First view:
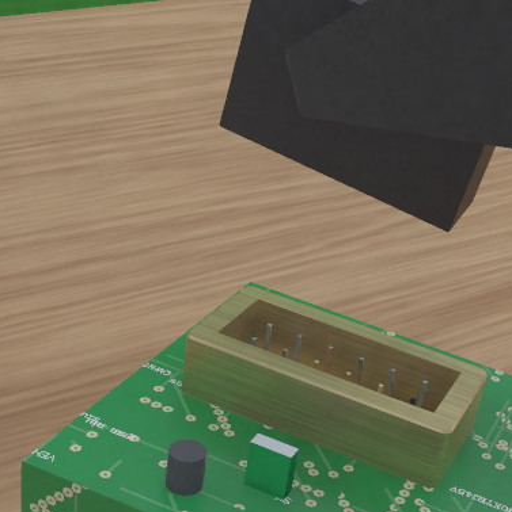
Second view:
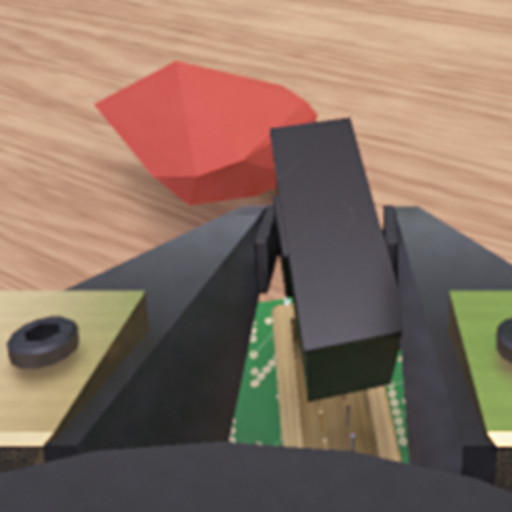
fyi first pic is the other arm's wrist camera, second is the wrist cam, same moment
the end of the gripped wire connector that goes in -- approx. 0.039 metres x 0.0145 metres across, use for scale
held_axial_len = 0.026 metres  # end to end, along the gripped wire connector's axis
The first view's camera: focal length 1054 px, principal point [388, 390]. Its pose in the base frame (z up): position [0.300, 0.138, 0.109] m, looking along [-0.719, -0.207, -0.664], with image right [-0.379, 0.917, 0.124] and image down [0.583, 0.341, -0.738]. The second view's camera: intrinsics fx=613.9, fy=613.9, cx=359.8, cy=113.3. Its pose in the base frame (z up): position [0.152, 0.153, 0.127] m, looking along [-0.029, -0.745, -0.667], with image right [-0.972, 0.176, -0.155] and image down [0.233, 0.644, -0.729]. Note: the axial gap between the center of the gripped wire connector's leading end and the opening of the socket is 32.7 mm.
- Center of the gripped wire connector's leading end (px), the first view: [348, 166]
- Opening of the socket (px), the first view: [341, 352]
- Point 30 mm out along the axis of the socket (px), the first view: [372, 191]
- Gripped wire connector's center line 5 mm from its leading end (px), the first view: [358, 137]
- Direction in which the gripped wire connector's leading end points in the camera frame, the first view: [-0.32, 0.78, 0.55]
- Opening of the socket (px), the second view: [332, 392]
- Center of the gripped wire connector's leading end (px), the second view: [328, 289]
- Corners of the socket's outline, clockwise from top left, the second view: [289, 317], [351, 308], [385, 484], [308, 499]
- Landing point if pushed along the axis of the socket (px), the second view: [331, 372]
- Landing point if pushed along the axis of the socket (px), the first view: [316, 342]
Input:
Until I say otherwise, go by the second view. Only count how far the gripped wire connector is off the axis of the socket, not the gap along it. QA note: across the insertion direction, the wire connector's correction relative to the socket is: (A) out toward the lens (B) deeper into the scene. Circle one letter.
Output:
A
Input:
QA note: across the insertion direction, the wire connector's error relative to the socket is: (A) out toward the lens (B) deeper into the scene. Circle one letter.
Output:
B
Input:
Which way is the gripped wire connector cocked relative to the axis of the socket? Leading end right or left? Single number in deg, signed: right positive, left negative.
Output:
-1
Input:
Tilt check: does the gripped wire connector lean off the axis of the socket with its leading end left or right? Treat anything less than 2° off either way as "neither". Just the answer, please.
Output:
neither
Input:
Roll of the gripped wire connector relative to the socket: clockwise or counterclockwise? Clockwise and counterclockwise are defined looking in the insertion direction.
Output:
Counterclockwise
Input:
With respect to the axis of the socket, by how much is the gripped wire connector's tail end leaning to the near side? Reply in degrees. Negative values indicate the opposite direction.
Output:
+8
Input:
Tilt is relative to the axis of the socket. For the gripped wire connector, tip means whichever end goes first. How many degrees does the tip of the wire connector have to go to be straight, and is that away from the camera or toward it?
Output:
8°, toward the camera
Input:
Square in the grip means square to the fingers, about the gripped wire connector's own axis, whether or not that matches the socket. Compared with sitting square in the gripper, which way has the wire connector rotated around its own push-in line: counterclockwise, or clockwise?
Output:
It has rotated counterclockwise, by 12 degrees.
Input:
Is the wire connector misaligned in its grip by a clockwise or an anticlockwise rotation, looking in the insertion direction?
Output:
Anticlockwise
